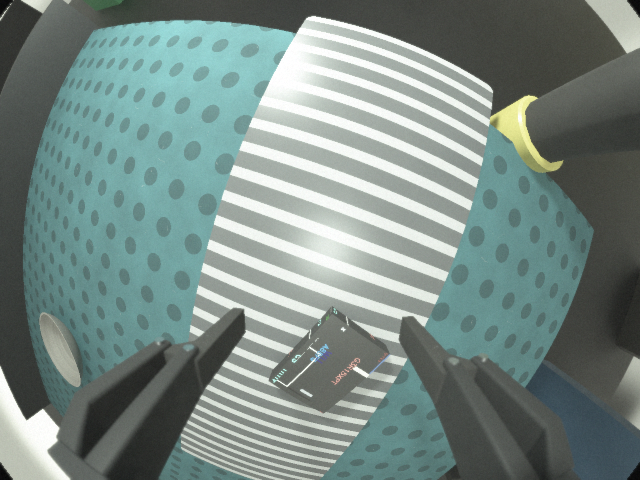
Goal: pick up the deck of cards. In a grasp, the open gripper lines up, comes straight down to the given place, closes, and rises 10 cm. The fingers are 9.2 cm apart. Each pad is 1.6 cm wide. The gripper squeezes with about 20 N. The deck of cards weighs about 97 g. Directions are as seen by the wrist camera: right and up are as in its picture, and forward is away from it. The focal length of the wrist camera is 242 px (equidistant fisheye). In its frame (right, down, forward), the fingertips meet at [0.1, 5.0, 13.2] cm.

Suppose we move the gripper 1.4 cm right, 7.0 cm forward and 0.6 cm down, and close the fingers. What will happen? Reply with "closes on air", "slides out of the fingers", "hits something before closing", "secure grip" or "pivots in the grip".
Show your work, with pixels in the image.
Open fingertips: [284, 303] and [390, 307]
Their height above the table: 0.8 cm
Way in: clear.
The fingers overlap it by 1.1 cm from their tips.
They meet a corner or a slope.
That's too steep for friction to hold.
Answer: slides out of the fingers

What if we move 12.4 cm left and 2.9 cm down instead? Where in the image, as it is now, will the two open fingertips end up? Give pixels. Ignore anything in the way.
[112, 335] and [203, 365]

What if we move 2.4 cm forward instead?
[255, 309] and [389, 316]

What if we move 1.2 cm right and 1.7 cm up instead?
[263, 294] and [420, 300]

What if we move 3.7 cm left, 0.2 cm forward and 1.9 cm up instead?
[190, 286] and [338, 299]
